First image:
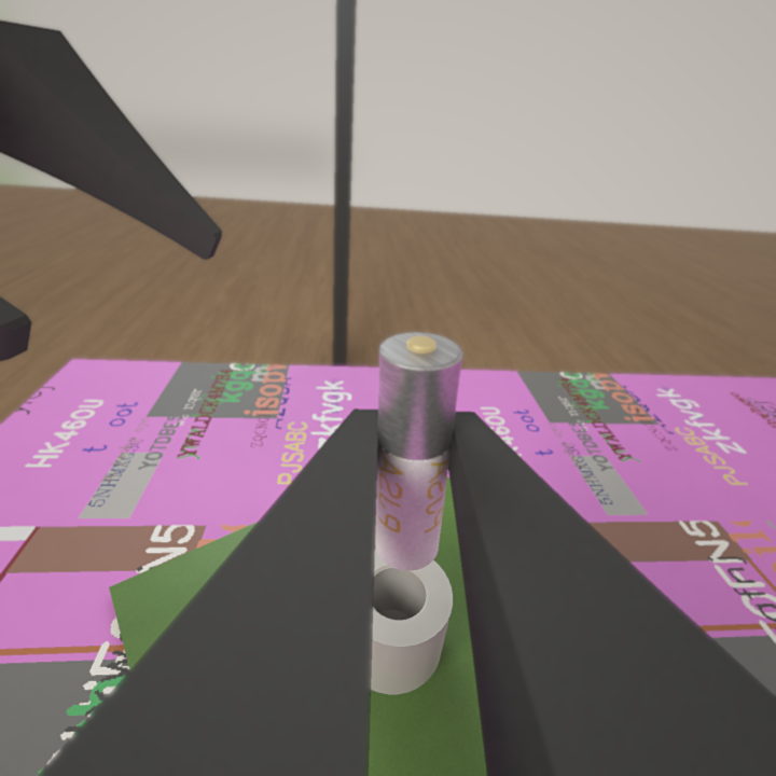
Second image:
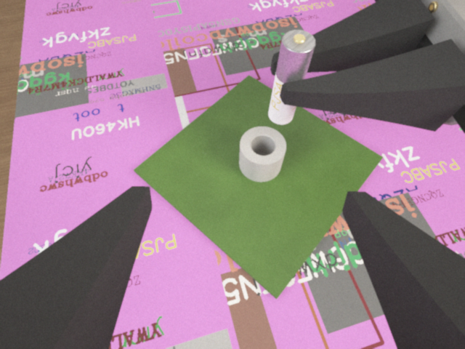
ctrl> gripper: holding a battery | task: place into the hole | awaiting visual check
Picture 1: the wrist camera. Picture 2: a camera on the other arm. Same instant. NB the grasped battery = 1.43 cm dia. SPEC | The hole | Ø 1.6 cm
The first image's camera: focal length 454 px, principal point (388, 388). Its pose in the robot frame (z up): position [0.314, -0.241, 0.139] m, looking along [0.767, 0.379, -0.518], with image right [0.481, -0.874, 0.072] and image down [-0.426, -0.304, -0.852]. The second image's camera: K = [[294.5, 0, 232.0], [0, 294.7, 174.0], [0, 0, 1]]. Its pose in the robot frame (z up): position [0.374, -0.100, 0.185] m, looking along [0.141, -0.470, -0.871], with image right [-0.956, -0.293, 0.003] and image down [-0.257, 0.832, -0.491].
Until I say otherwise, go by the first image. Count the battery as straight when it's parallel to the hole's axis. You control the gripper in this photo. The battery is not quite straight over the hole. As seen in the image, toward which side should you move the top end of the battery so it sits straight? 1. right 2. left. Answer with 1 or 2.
1
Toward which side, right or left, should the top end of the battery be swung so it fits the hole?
right
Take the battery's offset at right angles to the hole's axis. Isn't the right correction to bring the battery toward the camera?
No
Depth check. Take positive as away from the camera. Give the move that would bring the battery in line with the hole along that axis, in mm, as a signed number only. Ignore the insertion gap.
+8
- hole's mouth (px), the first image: (397, 590)
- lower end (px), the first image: (406, 545)
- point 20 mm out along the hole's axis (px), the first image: (404, 541)
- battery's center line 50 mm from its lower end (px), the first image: (421, 348)
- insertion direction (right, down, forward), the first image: [-0.07, 0.85, 0.52]
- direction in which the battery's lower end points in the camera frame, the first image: [-0.03, 0.85, 0.52]
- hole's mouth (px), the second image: (263, 144)
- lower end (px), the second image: (280, 114)
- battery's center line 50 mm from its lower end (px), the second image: (299, 40)
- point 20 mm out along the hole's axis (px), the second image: (266, 125)
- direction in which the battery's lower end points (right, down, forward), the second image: [-0.01, 0.45, 0.89]
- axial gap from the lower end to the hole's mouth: 28 mm
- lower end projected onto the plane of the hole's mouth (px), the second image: (274, 143)
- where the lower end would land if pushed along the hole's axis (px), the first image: (396, 617)
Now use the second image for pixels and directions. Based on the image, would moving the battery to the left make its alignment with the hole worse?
No
